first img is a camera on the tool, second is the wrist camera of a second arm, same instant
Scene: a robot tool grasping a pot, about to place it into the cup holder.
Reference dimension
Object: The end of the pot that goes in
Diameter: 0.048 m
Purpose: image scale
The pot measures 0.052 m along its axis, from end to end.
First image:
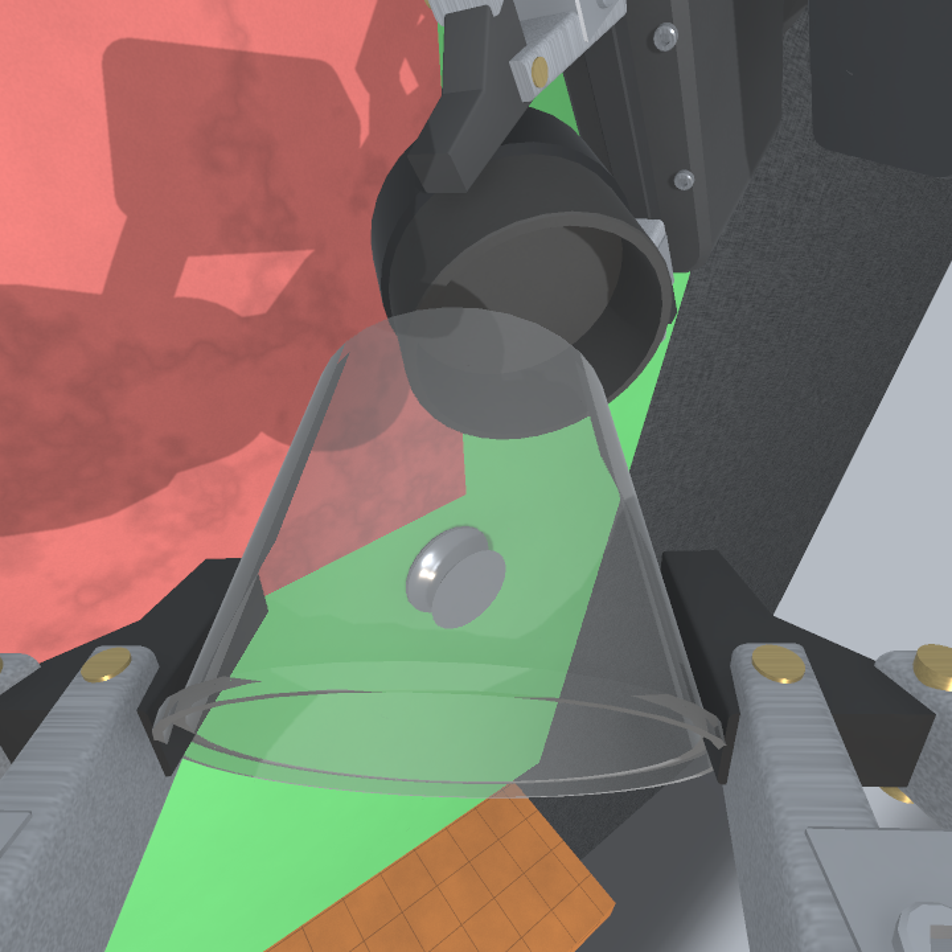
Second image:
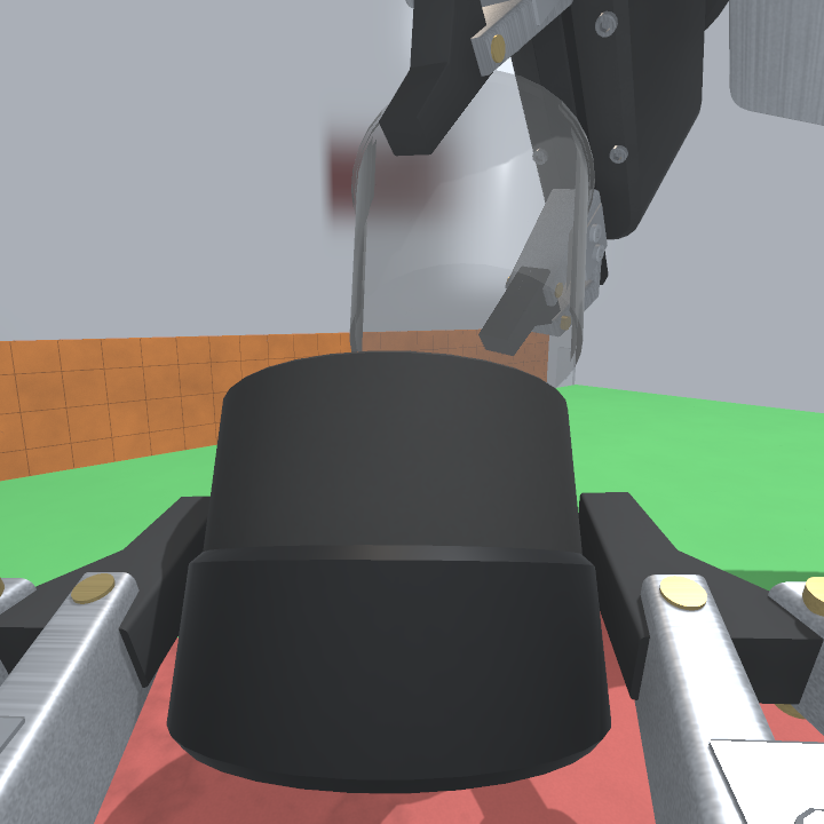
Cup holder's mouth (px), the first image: [541, 347]
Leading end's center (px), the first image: [461, 423]
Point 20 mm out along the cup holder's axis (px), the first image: [573, 418]
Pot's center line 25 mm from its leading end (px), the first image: [454, 555]
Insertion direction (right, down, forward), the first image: [-0.23, -0.77, 0.60]
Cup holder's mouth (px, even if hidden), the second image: [396, 420]
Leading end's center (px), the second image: [462, 353]
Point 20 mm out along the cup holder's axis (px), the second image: [398, 314]
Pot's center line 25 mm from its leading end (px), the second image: [466, 270]
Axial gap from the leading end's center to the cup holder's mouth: 20.0 mm
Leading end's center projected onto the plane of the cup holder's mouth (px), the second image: [465, 445]
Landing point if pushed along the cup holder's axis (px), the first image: [439, 347]
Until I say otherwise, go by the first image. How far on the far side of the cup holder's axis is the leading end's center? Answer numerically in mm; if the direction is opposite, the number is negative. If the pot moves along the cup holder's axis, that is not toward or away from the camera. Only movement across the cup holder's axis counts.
-9.6
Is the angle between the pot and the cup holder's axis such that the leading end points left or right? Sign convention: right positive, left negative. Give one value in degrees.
14
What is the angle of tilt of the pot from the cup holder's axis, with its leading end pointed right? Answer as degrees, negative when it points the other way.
14
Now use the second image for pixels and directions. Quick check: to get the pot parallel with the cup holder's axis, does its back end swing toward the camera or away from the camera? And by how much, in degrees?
Toward, 14°
